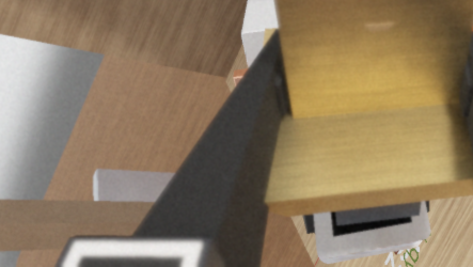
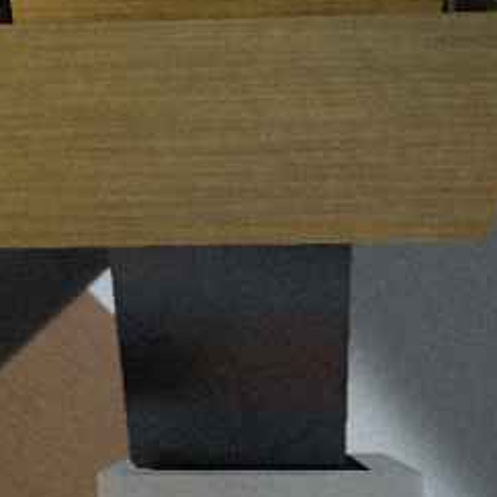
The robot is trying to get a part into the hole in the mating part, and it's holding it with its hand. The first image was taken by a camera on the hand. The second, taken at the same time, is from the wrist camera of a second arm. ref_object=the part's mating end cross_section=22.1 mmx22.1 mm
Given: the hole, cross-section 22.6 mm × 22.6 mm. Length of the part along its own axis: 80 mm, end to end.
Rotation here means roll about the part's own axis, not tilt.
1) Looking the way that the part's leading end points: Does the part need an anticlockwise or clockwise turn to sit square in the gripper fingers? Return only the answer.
clockwise
